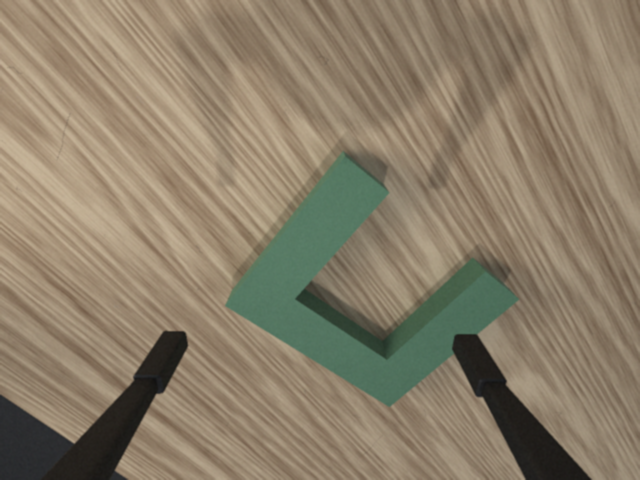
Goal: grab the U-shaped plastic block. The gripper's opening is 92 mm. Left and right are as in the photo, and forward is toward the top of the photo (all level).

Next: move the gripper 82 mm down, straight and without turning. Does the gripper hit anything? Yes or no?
Yes

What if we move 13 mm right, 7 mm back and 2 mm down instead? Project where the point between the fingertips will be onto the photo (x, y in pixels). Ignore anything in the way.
[355, 353]

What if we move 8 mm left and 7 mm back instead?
[297, 356]
